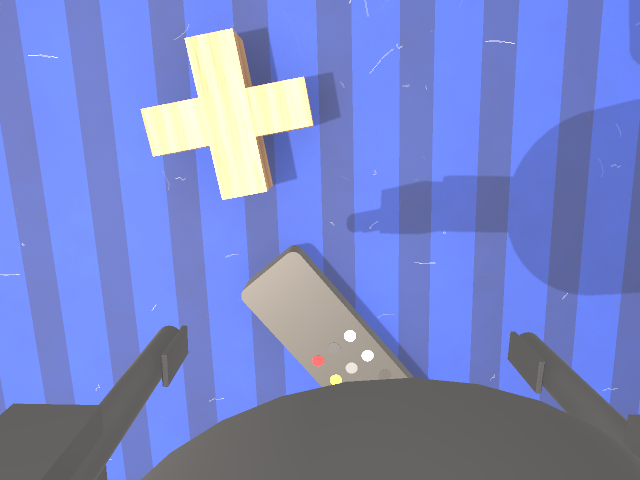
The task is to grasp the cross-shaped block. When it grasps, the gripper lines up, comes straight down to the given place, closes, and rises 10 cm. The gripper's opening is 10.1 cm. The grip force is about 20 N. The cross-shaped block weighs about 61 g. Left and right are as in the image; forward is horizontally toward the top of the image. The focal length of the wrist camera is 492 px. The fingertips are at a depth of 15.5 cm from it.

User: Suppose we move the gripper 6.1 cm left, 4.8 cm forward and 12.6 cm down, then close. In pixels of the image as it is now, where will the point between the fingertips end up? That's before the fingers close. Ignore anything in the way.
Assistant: [225, 163]

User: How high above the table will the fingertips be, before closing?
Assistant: 1.1 cm

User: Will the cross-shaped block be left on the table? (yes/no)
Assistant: no
